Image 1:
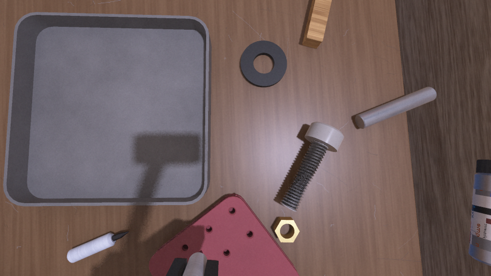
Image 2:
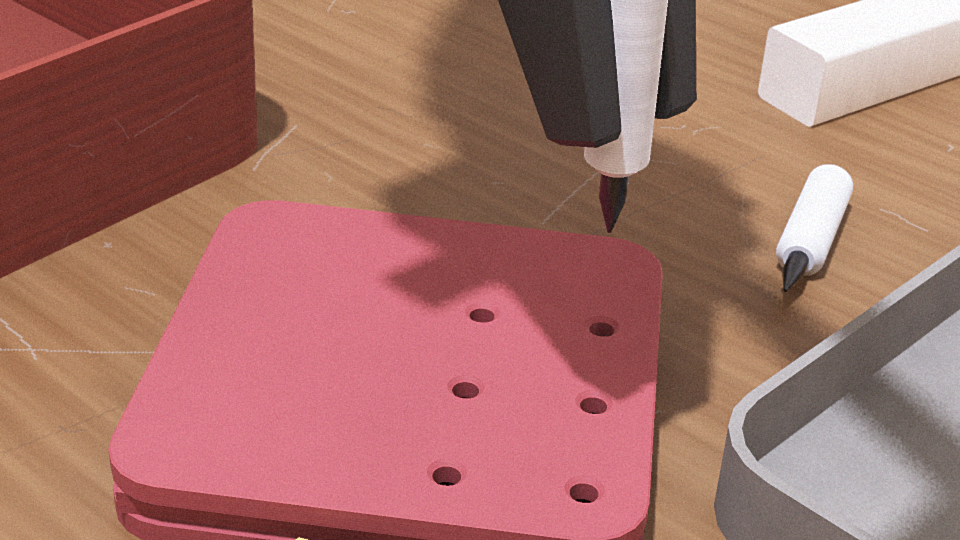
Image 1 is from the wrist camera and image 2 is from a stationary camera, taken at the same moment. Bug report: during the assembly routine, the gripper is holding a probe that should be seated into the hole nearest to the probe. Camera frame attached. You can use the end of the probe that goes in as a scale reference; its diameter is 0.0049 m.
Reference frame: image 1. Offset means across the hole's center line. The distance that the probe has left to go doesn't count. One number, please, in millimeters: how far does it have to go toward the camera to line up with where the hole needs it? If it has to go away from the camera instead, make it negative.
+1 mm
